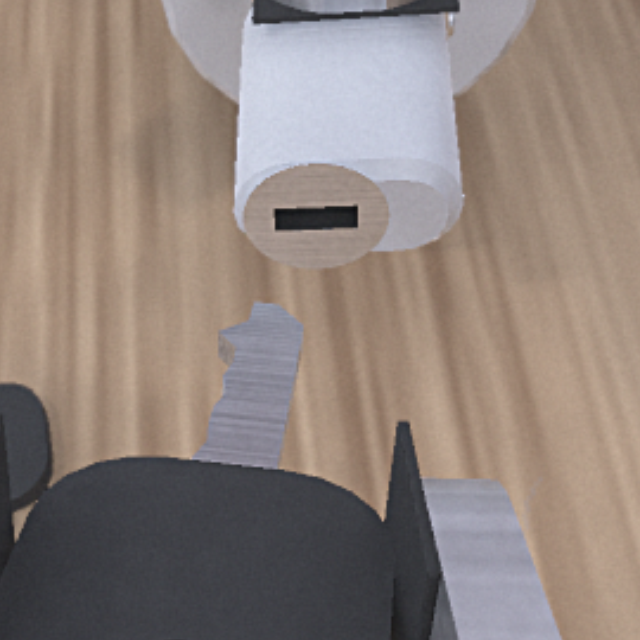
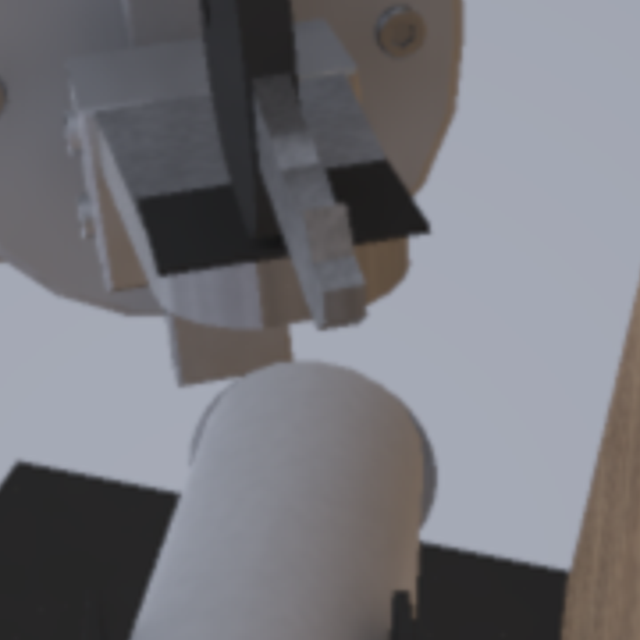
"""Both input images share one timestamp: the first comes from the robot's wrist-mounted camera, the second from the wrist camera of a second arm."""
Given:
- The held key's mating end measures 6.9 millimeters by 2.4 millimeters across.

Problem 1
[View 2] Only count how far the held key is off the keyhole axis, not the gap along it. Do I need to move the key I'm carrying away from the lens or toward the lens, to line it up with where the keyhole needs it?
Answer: I need to move it away from the lens.

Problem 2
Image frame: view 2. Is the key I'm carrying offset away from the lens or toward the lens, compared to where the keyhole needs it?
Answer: It's offset toward the lens.

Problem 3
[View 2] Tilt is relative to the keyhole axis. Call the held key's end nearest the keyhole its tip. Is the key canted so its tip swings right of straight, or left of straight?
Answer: Right

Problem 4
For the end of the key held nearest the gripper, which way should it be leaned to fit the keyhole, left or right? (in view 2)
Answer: right

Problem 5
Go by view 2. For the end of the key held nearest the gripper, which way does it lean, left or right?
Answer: left
